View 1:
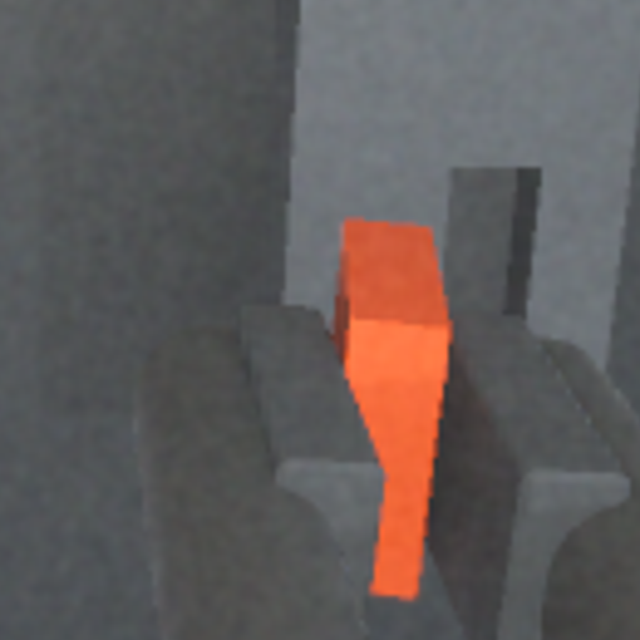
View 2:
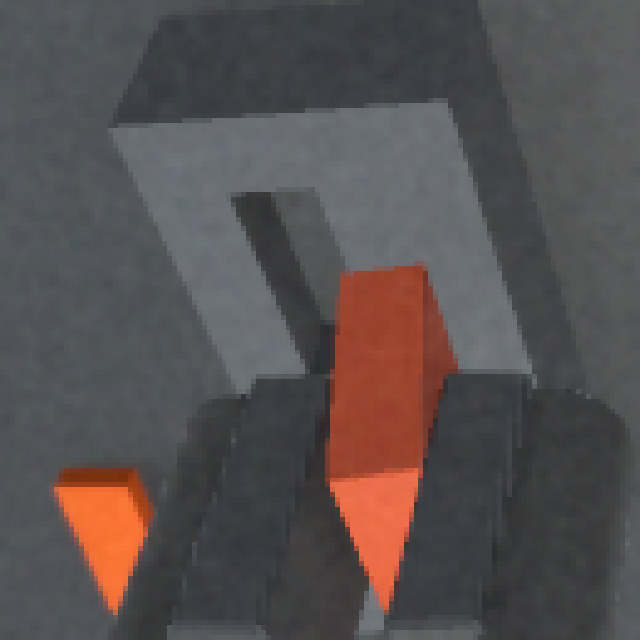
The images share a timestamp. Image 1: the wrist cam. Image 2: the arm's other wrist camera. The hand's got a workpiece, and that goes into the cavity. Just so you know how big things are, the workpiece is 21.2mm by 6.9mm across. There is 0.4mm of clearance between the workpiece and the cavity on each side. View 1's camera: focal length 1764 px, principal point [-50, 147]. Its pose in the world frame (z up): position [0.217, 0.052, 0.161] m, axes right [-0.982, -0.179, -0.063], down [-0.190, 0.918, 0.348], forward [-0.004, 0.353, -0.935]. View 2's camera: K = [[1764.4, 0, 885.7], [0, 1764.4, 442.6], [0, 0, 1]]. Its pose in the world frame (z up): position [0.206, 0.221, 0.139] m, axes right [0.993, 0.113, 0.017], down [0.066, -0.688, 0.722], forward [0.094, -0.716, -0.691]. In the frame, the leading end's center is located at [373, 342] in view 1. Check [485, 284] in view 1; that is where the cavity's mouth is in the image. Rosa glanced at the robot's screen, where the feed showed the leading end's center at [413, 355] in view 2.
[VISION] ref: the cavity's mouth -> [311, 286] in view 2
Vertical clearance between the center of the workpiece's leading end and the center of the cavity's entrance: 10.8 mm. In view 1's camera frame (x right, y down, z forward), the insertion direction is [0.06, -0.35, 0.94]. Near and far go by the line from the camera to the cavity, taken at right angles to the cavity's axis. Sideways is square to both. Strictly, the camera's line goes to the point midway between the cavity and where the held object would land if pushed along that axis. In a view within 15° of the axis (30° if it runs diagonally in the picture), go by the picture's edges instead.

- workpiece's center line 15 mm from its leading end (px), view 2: [409, 488]
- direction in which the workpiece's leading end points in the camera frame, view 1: [0.19, -0.28, 0.94]
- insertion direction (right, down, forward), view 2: [-0.02, -0.72, 0.69]
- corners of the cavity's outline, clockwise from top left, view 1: [451, 167], [542, 168], [517, 395], [431, 394]
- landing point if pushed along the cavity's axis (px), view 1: [353, 287]

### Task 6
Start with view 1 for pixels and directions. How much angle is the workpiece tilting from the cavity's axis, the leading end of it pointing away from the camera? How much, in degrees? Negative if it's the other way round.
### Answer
+6.7

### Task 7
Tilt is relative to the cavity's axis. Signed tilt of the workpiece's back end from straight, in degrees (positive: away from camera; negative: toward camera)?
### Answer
-6.7°

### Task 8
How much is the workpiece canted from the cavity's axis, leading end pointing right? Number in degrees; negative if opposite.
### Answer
+5.1

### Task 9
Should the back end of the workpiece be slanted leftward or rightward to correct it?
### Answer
It should be slanted rightward.
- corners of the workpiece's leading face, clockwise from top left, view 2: [340, 272], [424, 261], [479, 429], [403, 440]

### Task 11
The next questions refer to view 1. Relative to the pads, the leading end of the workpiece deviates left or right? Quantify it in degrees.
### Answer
right, 9.1°
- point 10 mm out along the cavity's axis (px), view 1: [511, 335]
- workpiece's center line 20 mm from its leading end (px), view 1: [382, 448]

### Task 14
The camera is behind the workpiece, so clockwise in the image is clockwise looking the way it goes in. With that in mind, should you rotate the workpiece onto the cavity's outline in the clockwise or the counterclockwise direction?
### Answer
Rotate it in the counterclockwise direction.

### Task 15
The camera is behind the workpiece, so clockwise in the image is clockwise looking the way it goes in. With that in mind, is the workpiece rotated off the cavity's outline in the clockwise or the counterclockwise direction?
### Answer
It's rotated off in the clockwise direction.
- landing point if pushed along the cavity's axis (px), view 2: [433, 273]
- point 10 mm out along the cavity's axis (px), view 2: [287, 362]

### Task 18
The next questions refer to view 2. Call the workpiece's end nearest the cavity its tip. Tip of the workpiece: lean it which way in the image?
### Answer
Right
